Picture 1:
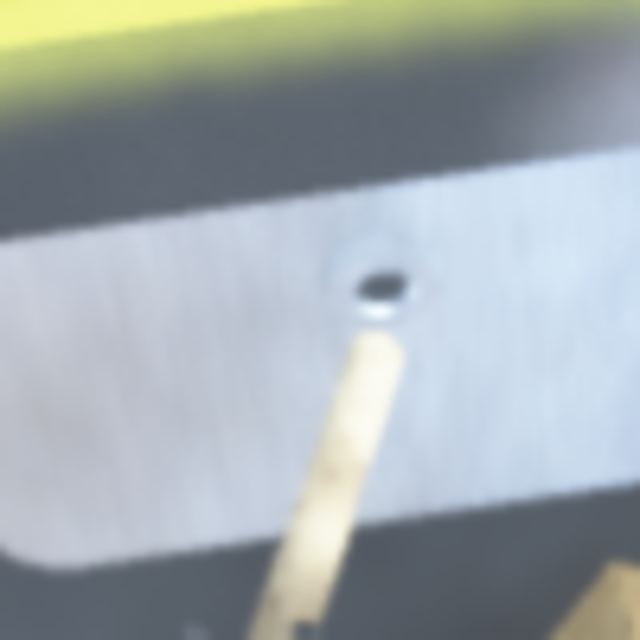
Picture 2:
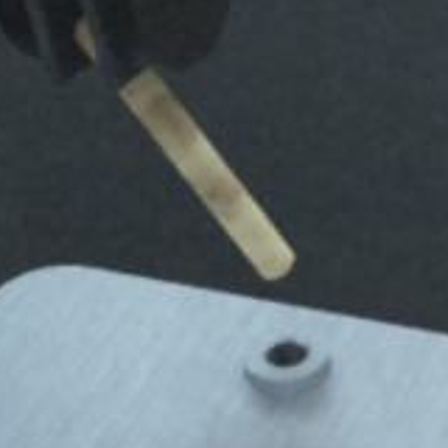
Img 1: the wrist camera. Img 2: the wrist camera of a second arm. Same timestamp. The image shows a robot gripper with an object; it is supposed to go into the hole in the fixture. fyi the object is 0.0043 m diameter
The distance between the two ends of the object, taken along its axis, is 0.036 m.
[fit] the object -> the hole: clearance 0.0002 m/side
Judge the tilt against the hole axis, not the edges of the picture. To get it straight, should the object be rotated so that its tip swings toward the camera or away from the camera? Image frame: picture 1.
Away from the camera
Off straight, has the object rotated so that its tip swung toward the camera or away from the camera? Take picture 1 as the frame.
Toward the camera
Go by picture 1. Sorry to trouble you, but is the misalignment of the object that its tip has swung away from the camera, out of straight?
No
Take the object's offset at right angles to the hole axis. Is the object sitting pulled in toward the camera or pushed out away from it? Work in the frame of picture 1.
Pulled in toward the camera, 4 mm.
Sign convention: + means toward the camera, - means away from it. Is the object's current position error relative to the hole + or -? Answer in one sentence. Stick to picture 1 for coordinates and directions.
The error is +.
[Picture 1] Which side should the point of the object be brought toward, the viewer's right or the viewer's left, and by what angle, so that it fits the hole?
The viewer's left, 26.8°
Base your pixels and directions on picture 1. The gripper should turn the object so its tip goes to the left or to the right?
So the tip goes to the left.
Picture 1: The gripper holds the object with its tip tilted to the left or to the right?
The tip is tilted to the right.
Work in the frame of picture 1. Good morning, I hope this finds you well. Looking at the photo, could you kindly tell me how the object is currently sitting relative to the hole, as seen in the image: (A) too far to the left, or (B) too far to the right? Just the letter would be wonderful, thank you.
A
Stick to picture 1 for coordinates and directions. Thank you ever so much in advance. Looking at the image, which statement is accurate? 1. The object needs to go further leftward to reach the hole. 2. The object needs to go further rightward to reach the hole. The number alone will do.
2
